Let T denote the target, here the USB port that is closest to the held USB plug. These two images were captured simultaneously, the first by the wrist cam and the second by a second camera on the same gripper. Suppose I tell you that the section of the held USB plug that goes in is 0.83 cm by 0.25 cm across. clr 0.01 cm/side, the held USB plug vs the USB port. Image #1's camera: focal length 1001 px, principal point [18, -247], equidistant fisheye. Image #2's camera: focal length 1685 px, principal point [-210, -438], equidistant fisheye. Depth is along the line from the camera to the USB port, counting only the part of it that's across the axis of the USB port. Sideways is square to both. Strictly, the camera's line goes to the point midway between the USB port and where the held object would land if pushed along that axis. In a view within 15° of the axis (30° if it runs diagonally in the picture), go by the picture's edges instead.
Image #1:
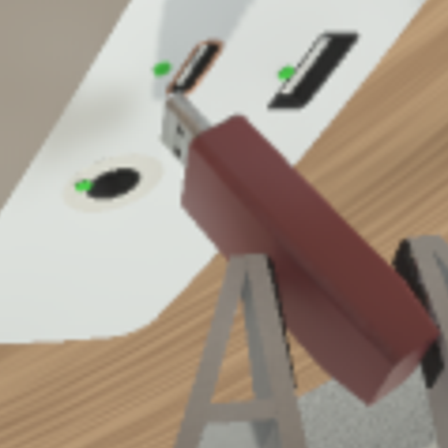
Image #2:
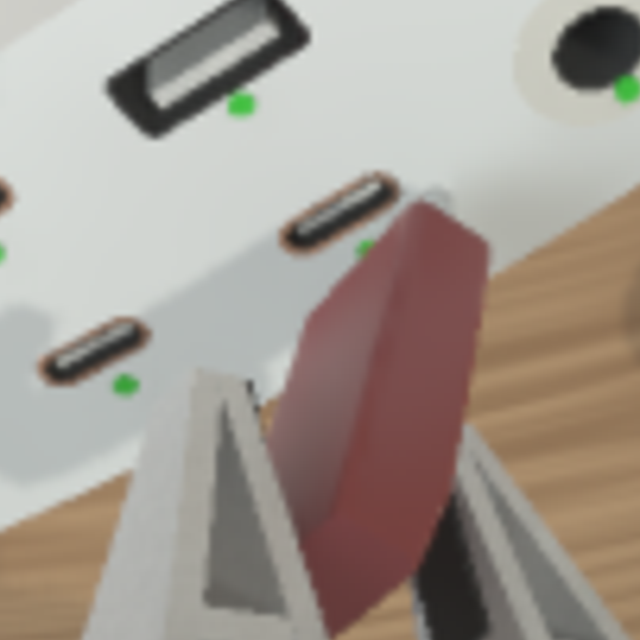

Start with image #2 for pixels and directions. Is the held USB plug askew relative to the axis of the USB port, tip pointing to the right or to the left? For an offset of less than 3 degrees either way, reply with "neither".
Right
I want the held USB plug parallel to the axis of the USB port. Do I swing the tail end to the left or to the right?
Right
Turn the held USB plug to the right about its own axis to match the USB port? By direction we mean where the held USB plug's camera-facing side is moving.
Yes
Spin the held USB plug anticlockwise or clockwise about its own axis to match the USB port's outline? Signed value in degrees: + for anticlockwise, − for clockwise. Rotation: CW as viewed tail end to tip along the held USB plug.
-22
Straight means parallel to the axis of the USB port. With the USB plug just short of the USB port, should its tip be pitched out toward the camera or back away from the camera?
Out toward the camera
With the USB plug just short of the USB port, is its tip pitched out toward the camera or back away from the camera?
Back away from the camera
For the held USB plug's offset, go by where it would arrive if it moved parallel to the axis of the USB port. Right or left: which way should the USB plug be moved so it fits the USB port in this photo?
left
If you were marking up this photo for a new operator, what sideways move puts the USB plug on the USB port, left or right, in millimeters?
Left, 5 mm
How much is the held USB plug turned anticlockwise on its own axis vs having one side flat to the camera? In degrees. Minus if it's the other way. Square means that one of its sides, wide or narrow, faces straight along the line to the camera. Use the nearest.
-26
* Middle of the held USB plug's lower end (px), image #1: [170, 116]
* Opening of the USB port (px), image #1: [194, 69]
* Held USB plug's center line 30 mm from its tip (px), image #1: [353, 318]
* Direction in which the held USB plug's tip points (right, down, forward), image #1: [-0.48, -0.44, 0.76]
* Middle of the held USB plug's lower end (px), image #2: [411, 228]
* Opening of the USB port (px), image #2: [339, 215]
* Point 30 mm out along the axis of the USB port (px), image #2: [384, 530]
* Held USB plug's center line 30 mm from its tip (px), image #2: [340, 507]
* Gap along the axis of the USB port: 3 mm
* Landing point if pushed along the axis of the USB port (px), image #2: [405, 201]
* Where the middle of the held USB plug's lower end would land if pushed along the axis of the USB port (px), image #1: [161, 94]
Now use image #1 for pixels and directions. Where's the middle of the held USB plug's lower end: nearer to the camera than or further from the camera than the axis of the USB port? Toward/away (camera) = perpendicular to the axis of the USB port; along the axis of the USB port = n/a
Further
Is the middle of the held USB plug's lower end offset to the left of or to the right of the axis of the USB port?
Left
